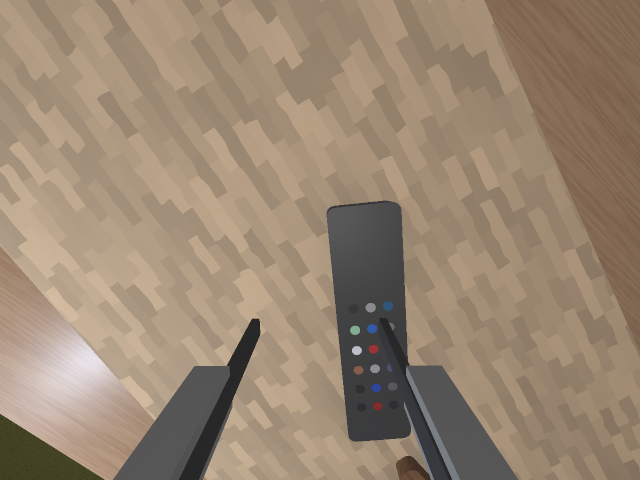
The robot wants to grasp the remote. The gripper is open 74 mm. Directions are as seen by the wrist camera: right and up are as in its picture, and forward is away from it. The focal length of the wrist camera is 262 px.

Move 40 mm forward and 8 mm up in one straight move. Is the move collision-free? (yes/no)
no

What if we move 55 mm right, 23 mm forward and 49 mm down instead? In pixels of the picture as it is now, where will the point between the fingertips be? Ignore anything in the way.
[396, 383]

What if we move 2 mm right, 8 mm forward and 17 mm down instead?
[321, 347]

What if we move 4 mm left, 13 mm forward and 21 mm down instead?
[313, 350]

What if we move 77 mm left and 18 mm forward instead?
[209, 317]

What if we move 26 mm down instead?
[319, 367]
